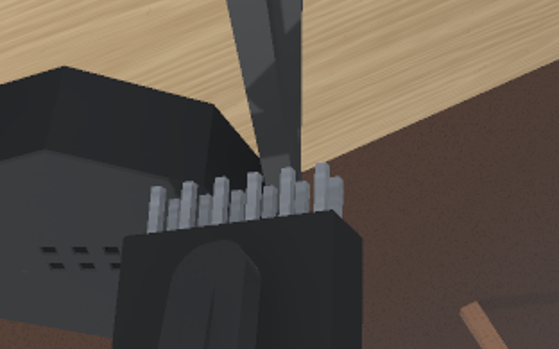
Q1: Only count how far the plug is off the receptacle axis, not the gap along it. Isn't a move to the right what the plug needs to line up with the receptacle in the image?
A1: No
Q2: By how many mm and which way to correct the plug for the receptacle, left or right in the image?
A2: 16 mm left
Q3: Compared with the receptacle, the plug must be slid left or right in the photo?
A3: Left
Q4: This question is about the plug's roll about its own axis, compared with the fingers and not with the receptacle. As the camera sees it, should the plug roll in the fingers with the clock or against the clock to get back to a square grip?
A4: against the clock
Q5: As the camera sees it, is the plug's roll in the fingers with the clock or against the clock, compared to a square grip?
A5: with the clock
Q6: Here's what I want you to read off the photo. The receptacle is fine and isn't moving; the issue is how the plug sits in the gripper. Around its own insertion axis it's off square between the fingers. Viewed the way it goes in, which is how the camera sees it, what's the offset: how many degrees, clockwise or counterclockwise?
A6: 4 degrees clockwise
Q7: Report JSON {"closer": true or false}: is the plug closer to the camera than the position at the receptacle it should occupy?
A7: {"closer": true}
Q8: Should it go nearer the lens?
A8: No
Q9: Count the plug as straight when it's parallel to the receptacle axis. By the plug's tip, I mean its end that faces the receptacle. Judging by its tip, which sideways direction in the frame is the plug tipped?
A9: Left
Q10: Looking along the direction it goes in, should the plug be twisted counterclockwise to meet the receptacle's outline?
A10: No.
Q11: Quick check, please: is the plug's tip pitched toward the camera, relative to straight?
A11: Yes
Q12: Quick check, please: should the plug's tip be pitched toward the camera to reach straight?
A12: No
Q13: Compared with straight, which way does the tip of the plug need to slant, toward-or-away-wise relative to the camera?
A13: Away from the camera
